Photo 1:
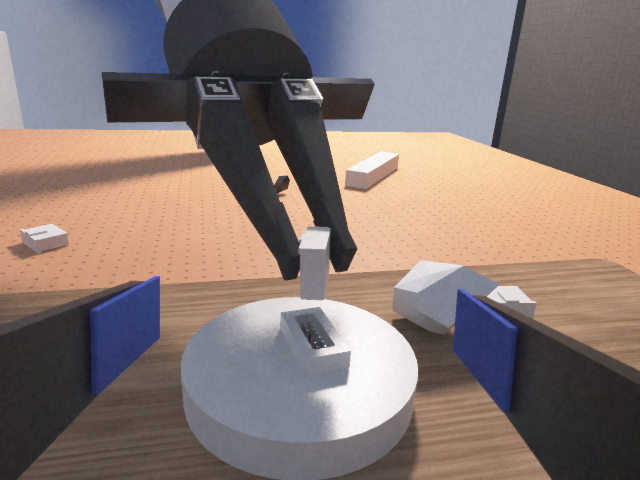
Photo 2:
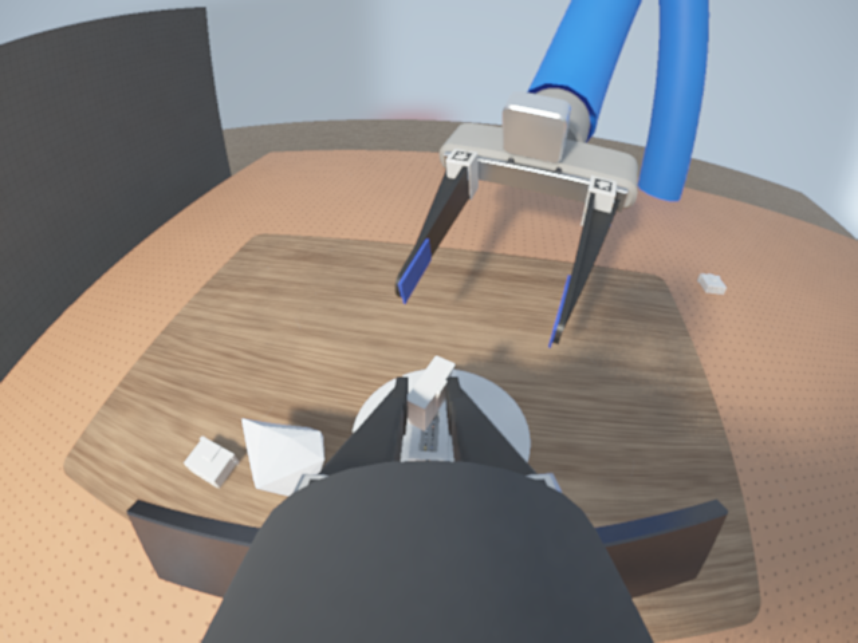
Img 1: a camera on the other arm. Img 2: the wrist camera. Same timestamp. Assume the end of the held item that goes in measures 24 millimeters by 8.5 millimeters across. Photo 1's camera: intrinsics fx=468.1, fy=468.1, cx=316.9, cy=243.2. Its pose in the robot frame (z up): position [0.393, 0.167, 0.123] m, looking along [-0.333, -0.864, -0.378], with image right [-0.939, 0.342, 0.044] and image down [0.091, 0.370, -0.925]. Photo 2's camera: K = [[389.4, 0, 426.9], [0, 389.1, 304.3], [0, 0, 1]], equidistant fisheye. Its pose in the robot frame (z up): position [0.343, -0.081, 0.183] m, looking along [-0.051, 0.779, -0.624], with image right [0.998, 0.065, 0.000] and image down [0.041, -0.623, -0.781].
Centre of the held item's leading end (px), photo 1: [315, 286]
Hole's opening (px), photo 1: [313, 330]
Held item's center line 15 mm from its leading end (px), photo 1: [315, 248]
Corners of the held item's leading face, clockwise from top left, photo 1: [308, 273], [329, 274], [324, 301], [299, 299]
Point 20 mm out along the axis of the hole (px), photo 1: [315, 284]
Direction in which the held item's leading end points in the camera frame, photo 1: [-0.01, 0.95, 0.32]
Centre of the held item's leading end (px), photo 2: [429, 406]
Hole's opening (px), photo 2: [429, 430]
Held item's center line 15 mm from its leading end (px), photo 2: [430, 387]
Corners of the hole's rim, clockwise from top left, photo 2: [422, 409], [440, 410], [437, 452], [418, 451]
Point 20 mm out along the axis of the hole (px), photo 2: [429, 405]
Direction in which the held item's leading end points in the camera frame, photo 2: [-0.01, 0.74, 0.68]
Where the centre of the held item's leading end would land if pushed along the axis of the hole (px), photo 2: [429, 430]
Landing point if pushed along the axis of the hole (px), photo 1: [313, 330]
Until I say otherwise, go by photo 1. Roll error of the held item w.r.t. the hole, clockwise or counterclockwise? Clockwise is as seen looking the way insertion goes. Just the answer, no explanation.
Clockwise
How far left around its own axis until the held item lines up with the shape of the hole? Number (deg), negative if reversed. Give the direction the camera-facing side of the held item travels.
-26
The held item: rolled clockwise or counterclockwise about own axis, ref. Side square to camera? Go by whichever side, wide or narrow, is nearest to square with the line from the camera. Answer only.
Clockwise
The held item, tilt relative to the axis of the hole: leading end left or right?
Right
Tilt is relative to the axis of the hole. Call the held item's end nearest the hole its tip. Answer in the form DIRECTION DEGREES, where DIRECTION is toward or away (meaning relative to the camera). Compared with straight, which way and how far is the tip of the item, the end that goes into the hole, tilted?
toward 3
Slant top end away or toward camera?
toward
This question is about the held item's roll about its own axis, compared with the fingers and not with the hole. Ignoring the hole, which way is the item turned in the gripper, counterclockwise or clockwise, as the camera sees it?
It's turned clockwise in the gripper.
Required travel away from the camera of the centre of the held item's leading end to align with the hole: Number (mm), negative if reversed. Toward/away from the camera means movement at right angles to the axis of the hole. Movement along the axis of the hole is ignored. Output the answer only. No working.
-0.1
